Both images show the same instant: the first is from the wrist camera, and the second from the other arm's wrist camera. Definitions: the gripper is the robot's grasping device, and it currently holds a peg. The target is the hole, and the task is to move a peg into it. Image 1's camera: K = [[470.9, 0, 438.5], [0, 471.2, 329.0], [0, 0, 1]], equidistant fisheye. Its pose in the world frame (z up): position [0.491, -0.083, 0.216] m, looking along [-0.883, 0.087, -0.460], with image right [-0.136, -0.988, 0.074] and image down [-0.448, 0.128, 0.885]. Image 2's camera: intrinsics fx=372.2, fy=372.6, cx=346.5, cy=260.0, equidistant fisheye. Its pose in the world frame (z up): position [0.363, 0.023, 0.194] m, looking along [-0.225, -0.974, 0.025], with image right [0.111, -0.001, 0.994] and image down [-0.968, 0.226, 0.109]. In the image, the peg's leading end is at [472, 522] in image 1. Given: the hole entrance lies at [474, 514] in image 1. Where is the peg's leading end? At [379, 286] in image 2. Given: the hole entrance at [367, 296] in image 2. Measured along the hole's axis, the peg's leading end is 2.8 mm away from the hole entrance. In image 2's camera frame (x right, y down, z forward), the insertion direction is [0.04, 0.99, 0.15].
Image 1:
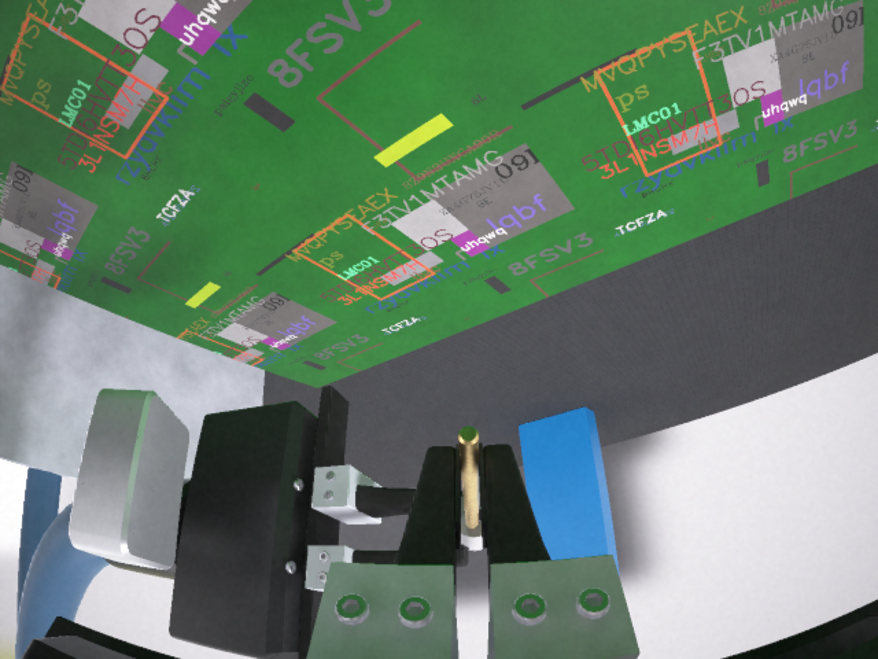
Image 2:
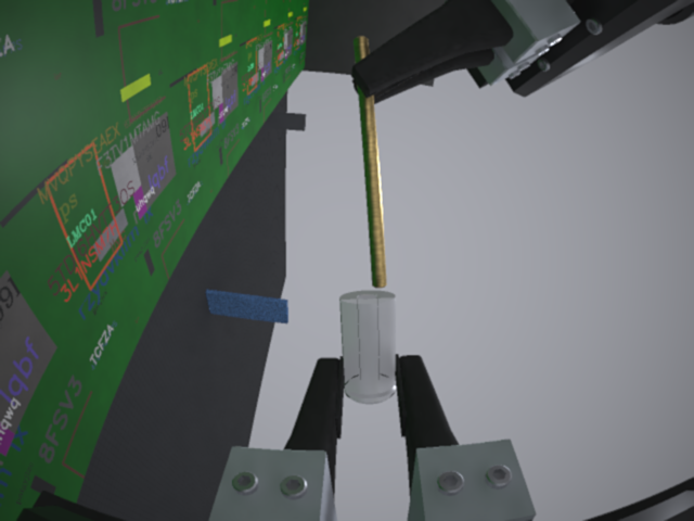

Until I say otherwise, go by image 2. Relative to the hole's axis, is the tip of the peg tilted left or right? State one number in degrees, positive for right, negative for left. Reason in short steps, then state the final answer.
Tip at [379, 286]
50 mm back along its center line: [366, 102]
If it were straight, that would be at [371, 102]
The difference has a component of 5.6 px left
At about 3.74 px/mm, that's 5.6 / 3.74 = 1.5 mm
Its rear end leans asin(1.5 / 50) = 2° that way, so its tip points right
Answer: 2
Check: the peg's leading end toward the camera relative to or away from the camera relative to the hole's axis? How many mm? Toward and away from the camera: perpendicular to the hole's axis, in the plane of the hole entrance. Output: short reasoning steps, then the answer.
Image 2: tip at [379, 286], hole at [367, 296]
Image 1: tip at [472, 522], hole at [474, 514]
Let g be the gap along the axis, d the offset away from image 2's camera, and s the offset to the right in image 2
s ≈ 3.4 mm
In image 2 it looks 2.5 mm out along the axis: 0.97 g + 0.24 d = 2.5
In image 1 it looks -0.7 mm across the axis (right is positive): 1.0 d + 0.03 s = -0.7
Solving: g = 2.8 mm, d = -0.8 mm
Answer: 0.8 mm toward
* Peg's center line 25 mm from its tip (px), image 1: [471, 501]
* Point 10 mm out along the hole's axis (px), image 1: [474, 507]
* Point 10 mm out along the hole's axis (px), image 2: [366, 260]
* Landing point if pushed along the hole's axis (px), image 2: [379, 296]
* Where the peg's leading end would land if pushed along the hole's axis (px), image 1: [472, 524]
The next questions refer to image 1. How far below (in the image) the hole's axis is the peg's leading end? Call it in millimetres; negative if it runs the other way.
3.4
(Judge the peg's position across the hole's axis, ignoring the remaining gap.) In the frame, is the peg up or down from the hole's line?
It's down from the line in the frame.
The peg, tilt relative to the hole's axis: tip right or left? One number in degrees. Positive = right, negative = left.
0
